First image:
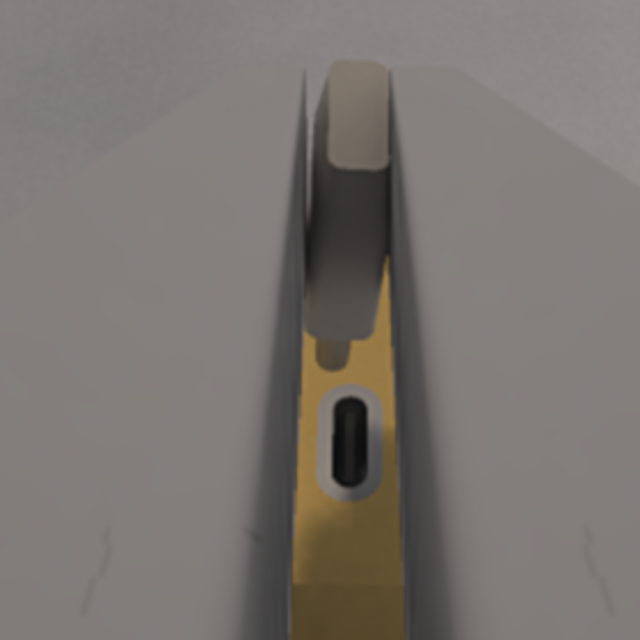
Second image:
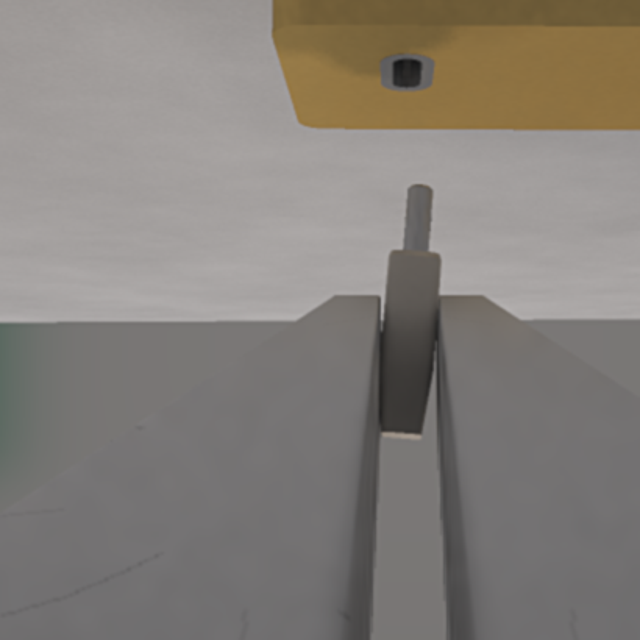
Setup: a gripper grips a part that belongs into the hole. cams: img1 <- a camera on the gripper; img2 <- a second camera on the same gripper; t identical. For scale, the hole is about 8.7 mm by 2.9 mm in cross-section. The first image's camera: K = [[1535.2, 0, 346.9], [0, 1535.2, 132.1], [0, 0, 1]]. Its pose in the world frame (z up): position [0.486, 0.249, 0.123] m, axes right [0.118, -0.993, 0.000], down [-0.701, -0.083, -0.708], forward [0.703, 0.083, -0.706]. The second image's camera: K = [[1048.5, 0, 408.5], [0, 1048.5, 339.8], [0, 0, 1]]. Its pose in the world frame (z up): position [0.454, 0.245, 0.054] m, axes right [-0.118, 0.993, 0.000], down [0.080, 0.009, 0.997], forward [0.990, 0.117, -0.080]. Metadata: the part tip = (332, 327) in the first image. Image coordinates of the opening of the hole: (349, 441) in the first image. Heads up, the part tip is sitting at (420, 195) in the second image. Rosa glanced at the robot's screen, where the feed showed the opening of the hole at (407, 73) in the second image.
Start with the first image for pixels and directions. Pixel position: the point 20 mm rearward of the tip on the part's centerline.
(353, 154)

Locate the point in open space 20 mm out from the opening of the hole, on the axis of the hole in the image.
(350, 281)

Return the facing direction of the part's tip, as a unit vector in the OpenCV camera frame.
[-0.08, 0.66, 0.75]

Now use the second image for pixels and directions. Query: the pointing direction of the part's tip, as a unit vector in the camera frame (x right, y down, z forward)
[0.08, -0.99, 0.14]

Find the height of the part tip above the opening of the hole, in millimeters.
12 mm

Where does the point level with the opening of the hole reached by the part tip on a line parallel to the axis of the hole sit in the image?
(420, 80)

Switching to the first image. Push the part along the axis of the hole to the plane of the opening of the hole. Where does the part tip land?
(333, 417)

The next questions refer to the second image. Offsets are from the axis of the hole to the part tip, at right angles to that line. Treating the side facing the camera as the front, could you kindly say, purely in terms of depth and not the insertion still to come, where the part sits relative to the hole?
Behind it

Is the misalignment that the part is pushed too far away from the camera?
Yes

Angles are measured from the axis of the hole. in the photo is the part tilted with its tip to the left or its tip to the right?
right

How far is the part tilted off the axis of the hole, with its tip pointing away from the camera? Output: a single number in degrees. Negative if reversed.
4

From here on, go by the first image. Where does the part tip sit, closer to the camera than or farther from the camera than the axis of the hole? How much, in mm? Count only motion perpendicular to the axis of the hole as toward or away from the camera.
farther, 2 mm
